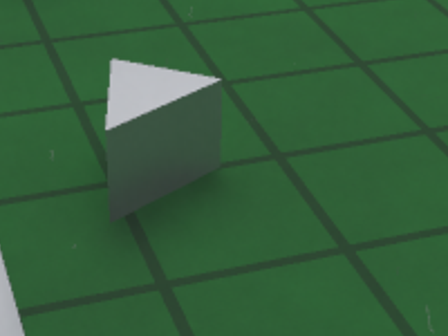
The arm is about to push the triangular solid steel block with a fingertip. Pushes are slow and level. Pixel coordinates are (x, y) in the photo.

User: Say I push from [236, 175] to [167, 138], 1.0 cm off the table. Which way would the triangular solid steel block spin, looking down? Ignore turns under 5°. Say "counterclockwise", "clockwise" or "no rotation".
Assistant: counterclockwise
